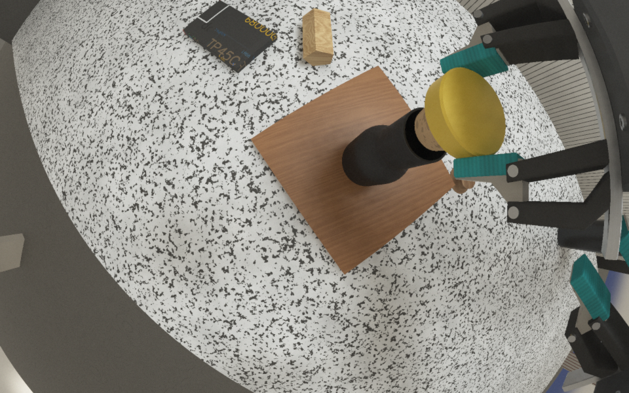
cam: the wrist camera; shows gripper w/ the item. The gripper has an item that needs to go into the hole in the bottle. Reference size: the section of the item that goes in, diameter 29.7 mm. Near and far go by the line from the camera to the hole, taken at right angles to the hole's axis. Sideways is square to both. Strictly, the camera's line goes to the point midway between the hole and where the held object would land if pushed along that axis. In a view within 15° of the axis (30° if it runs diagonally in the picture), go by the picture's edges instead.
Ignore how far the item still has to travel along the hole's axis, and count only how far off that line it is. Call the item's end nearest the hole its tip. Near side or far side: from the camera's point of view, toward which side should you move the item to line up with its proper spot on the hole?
Near side
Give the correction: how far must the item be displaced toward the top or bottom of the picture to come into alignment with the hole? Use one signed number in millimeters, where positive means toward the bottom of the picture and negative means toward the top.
+1.2 mm
